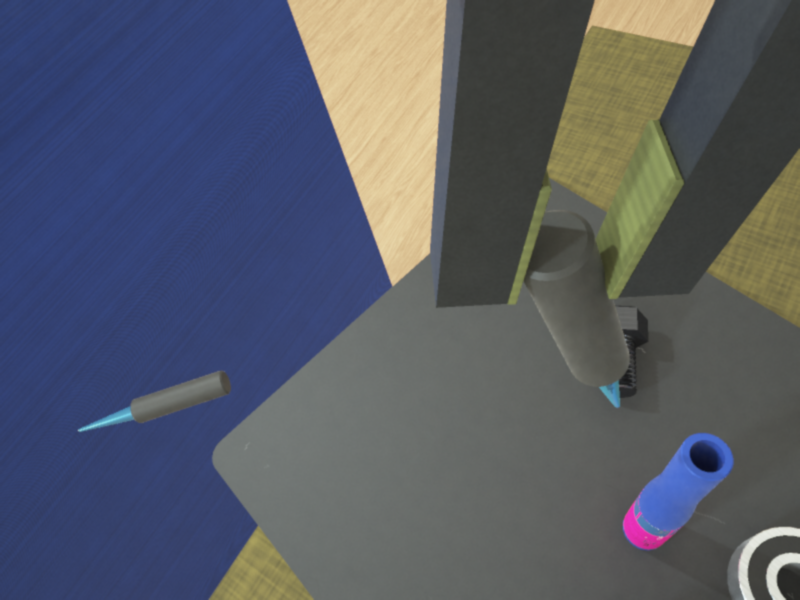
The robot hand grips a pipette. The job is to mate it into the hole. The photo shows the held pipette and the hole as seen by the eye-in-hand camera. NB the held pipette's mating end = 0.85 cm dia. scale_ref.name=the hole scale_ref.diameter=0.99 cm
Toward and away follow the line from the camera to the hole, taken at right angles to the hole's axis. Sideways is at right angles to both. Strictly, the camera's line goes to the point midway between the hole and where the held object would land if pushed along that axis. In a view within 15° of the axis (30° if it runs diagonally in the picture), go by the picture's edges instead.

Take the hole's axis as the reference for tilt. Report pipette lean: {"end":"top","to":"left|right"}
{"end":"top","to":"left"}
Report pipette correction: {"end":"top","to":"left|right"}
{"end":"top","to":"right"}
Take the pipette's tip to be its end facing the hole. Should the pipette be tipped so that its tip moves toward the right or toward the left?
Its tip should move toward the left.
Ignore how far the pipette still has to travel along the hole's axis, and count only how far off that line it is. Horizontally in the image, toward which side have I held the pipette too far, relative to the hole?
The left.
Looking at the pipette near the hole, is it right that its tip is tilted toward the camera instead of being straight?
No
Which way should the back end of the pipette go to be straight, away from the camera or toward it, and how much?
Away from the camera, 9 degrees.
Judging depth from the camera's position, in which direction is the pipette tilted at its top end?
Toward the camera's position
